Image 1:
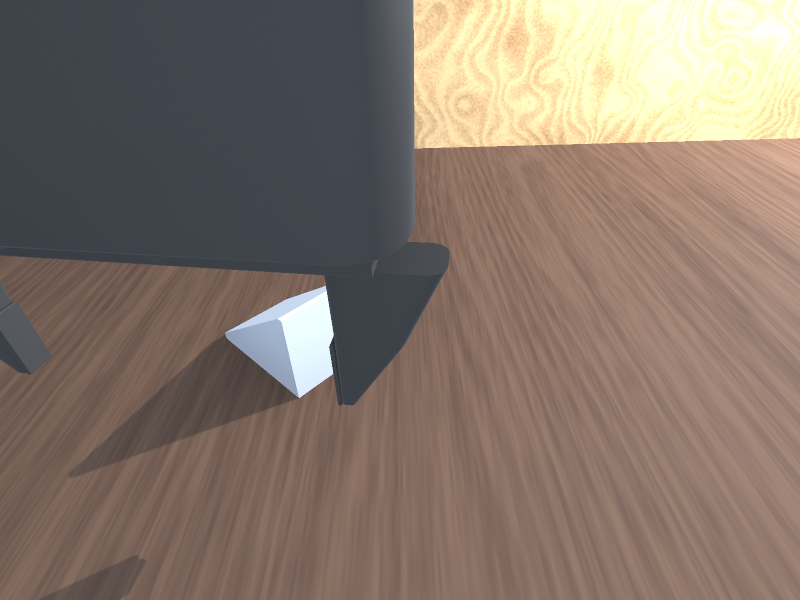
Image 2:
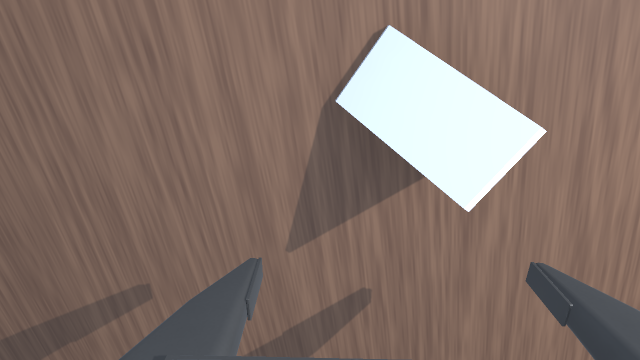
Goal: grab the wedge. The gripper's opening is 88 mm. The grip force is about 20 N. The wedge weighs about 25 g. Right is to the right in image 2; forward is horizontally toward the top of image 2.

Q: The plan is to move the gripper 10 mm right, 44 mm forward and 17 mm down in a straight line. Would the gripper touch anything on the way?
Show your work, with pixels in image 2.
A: Path of the gripper's tip: (394, 269) to (425, 128)
Height above the table: 31 mm to 14 mm
Nothing is in the way.
Answer: No.
